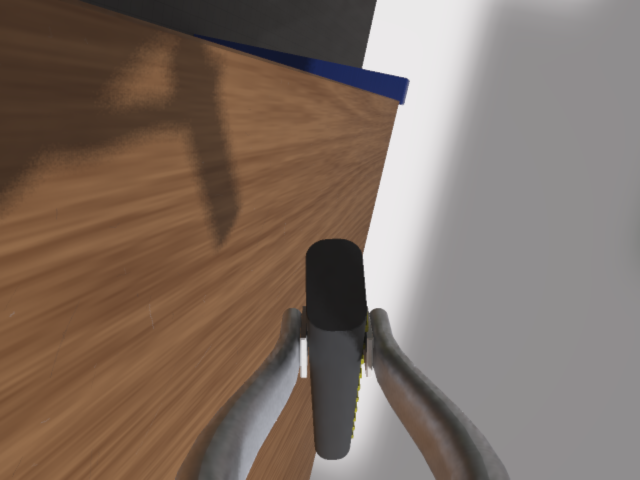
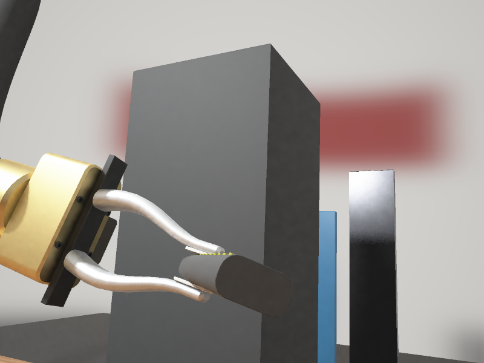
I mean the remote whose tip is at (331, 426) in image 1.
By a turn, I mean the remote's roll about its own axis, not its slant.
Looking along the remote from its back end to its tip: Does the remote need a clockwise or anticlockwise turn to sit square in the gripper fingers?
Clockwise
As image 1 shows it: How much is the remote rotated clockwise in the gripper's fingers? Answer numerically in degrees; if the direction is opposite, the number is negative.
-2
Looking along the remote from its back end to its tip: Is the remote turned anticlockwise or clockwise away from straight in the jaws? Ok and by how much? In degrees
2 deg anticlockwise
